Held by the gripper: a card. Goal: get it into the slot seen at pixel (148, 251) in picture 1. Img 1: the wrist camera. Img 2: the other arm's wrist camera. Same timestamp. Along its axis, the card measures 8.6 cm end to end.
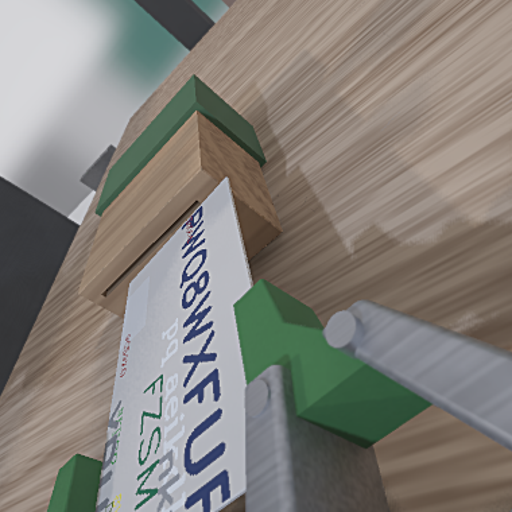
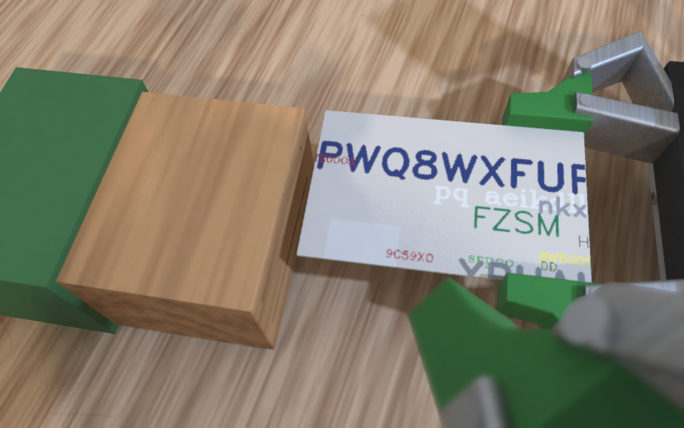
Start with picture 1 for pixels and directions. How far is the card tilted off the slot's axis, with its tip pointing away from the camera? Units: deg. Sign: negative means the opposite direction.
1
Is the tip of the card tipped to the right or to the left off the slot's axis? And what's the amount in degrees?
left, 1 deg
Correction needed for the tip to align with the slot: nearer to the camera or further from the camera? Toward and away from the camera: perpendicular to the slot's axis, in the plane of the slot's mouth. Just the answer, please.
further
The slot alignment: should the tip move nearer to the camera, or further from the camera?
further
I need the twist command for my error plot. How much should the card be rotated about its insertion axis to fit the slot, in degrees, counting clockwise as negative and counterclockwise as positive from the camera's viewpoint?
-3°
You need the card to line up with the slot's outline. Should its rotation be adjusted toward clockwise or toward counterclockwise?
It should be adjusted toward clockwise.
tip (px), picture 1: x=176, y=233
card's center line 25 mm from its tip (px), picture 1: x=175, y=283
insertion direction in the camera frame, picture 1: [-0.08, -0.49, 0.87]
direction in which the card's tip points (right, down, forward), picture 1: [-0.09, -0.48, 0.87]
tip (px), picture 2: x=311, y=178
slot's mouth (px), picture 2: x=283, y=218
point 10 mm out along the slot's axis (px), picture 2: x=314, y=222
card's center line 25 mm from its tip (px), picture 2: x=388, y=186
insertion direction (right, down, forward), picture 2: [-0.98, -0.13, 0.13]
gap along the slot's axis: 6 mm
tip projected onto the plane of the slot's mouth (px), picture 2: x=293, y=176
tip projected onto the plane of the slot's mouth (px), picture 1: x=176, y=223
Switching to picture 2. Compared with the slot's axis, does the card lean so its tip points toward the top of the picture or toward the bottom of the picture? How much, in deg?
down, 1 deg
